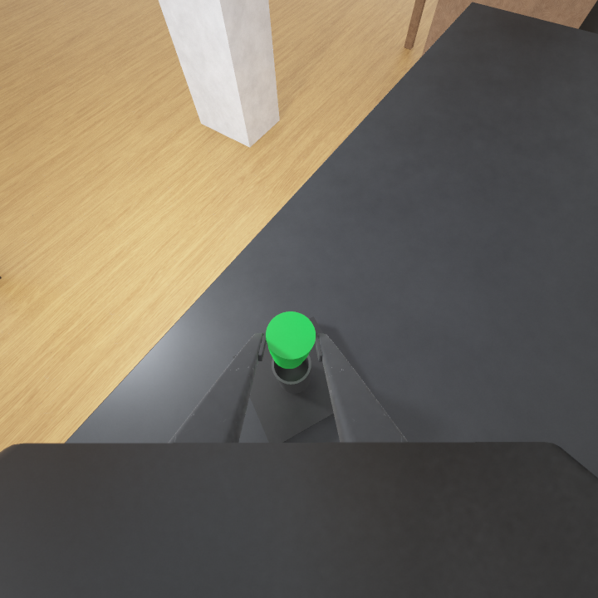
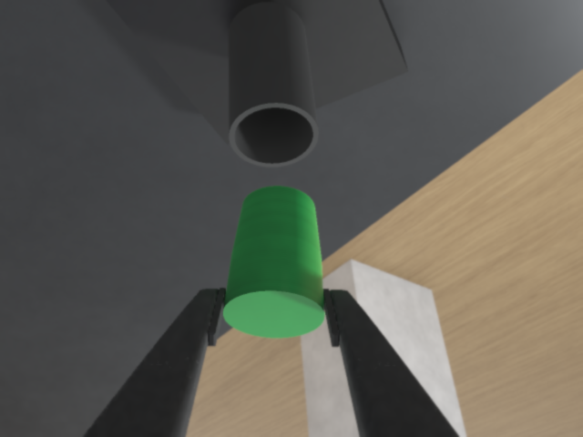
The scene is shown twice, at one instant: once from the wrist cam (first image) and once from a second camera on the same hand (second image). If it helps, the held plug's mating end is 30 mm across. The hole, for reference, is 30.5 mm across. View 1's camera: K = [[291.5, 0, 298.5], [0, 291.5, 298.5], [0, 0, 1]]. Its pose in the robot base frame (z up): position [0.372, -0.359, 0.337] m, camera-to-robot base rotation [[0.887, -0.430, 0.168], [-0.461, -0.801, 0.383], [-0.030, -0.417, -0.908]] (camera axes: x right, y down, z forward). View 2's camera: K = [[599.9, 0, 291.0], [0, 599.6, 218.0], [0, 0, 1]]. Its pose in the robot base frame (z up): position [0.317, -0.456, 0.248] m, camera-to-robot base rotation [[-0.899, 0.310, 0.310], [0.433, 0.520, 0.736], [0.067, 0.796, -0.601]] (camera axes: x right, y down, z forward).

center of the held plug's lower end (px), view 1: (289, 352)
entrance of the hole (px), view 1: (291, 363)
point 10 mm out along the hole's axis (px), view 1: (290, 361)
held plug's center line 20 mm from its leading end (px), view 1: (289, 344)
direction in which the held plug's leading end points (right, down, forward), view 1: [-0.06, 0.43, 0.90]
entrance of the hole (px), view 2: (274, 137)
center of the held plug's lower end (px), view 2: (278, 209)
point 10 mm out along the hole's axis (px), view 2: (275, 155)
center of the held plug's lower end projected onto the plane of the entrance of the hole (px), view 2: (273, 140)
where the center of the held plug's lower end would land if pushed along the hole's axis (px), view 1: (291, 361)
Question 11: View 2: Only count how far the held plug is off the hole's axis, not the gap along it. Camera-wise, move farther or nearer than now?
Nearer
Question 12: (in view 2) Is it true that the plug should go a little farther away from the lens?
No
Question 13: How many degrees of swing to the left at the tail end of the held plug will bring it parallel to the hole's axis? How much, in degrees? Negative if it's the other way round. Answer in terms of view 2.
-5
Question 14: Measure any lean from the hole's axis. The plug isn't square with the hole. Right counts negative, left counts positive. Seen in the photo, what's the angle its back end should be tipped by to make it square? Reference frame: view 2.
-5°
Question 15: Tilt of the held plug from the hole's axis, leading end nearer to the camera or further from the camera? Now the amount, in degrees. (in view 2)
0°
